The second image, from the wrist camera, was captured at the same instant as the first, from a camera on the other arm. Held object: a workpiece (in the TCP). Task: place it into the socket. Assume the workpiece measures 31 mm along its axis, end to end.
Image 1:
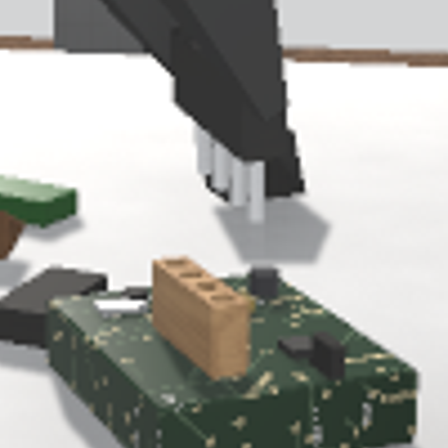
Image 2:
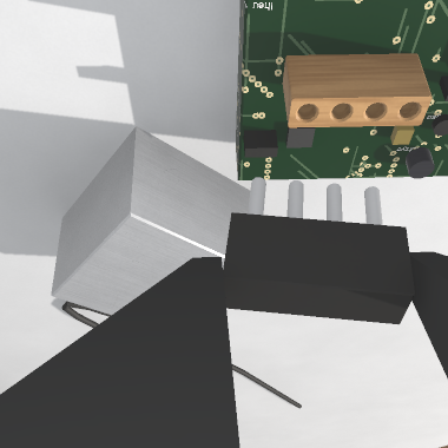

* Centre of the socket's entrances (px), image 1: (199, 280)
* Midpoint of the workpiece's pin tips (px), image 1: (229, 194)
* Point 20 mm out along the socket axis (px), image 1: (200, 189)
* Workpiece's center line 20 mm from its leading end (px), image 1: (226, 102)
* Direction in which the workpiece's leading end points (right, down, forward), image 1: [0.07, 0.91, 0.41]
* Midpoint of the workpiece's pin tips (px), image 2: (315, 187)
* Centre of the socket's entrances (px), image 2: (358, 112)
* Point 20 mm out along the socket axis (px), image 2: (373, 176)
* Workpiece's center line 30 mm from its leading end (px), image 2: (313, 297)
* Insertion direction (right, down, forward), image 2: [-0.04, -0.88, 0.47]
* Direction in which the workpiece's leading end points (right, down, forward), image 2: [0.11, -0.81, 0.58]
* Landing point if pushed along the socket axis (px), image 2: (303, 115)
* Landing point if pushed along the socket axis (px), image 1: (227, 299)
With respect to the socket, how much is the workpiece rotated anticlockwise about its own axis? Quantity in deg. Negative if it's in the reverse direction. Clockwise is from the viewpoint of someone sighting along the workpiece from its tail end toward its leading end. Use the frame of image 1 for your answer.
0
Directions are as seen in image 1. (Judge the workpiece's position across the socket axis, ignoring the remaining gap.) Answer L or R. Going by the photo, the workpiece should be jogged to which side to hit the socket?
L
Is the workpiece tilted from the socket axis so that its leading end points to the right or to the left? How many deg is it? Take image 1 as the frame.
Right, 3°
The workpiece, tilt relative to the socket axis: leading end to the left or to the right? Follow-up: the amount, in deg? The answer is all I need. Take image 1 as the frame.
Right, 3°
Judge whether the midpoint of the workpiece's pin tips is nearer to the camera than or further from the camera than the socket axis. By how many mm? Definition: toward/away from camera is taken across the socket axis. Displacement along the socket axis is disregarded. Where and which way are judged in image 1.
Nearer, 11.2 mm
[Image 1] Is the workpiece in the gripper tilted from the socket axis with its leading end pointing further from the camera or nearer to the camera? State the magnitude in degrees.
Further, 11°
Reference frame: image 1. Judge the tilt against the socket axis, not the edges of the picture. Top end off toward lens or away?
toward
